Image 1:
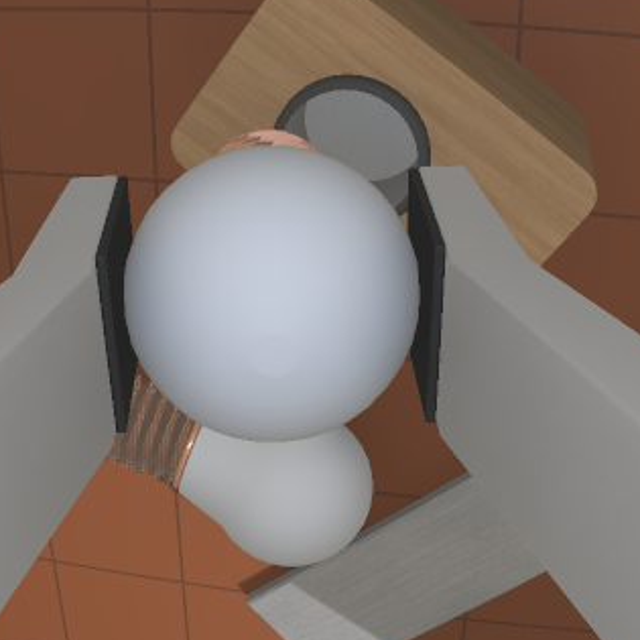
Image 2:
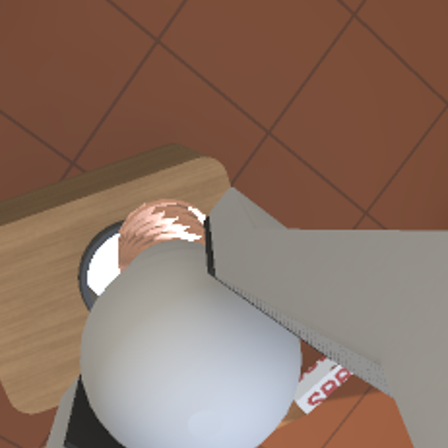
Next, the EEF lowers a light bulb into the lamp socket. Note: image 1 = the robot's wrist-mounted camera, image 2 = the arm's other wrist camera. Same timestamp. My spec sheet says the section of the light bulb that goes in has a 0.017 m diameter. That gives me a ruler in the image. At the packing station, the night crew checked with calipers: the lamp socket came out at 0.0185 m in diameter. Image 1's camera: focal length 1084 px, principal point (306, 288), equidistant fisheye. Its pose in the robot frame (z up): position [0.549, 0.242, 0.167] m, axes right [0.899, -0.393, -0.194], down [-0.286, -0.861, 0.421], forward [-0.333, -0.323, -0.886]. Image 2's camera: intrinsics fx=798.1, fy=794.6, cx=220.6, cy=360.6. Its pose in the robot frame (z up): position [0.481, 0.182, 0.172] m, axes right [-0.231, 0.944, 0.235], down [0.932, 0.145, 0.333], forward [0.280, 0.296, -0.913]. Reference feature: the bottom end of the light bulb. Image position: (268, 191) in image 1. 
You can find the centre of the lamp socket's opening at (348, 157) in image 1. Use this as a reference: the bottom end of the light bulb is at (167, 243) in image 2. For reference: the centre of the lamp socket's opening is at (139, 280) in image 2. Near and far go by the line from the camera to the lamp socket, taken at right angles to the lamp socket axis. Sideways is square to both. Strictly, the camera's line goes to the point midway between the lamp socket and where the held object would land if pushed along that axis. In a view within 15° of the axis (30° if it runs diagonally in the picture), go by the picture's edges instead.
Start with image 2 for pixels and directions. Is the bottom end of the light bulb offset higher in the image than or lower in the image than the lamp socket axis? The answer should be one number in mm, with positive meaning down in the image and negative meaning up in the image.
-8

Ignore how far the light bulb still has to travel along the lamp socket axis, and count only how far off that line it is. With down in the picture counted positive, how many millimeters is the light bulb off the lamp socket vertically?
-8 mm

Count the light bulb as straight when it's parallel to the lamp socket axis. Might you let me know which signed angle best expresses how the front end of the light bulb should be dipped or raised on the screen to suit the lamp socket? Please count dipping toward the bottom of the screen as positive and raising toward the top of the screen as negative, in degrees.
+13°

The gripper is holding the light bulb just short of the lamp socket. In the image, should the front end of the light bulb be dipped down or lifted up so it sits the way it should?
down

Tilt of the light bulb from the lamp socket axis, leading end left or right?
right

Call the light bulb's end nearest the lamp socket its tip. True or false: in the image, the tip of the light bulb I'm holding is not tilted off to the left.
True
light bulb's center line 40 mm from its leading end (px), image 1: (272, 312)
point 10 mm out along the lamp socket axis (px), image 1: (335, 182)
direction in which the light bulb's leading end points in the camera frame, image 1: [-0.04, -0.36, 0.93]
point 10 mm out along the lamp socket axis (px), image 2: (148, 294)
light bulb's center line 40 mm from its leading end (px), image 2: (195, 378)
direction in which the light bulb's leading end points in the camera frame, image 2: [-0.14, -0.54, 0.83]
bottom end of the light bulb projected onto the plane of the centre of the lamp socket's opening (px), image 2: (158, 233)
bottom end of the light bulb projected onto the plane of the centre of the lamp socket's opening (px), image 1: (283, 168)

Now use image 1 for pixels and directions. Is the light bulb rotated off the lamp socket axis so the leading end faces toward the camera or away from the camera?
away

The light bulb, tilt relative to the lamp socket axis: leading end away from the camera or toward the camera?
away

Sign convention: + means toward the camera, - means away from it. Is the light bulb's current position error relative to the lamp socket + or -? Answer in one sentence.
The error is -.
